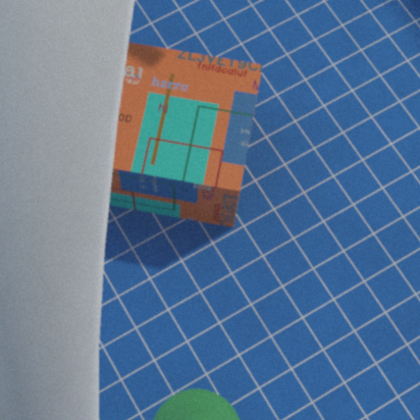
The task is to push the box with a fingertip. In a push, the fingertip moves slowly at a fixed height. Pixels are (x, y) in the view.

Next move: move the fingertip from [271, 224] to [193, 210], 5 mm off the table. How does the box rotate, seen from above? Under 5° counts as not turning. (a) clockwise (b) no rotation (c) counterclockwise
a
